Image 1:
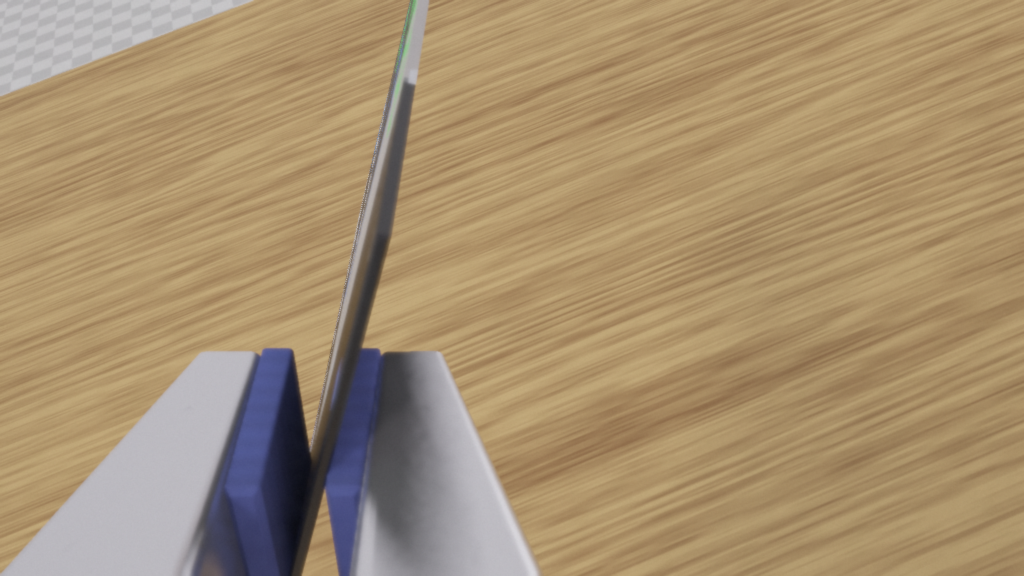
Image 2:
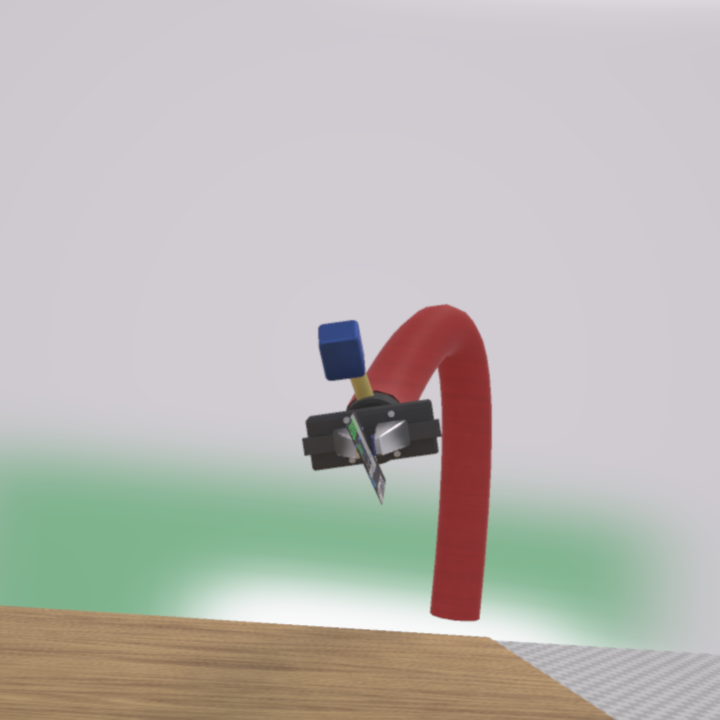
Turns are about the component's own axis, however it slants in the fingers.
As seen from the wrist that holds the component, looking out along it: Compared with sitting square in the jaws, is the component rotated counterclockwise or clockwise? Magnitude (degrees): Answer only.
16° clockwise
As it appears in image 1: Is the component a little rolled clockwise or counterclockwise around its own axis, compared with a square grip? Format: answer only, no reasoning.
Clockwise
